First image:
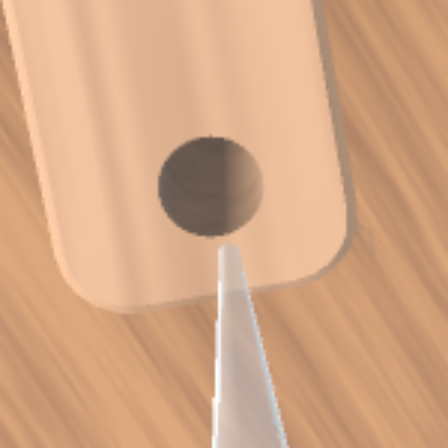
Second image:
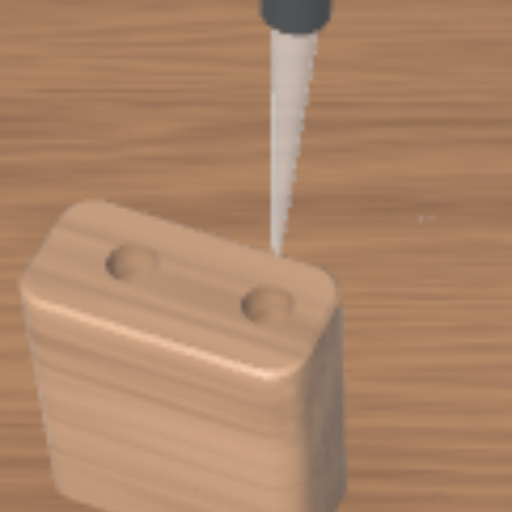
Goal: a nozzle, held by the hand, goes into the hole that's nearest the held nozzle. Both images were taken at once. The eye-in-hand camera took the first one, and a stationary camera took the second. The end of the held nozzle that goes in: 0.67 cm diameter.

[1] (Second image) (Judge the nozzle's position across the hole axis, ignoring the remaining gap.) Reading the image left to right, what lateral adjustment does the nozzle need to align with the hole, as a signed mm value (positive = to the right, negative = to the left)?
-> -2 mm

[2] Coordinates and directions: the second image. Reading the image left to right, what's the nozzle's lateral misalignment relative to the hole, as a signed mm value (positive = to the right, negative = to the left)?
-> +2 mm

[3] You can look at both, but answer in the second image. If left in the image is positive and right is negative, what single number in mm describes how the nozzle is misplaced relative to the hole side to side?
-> -2 mm

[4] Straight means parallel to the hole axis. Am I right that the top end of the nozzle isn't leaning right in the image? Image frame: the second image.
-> No
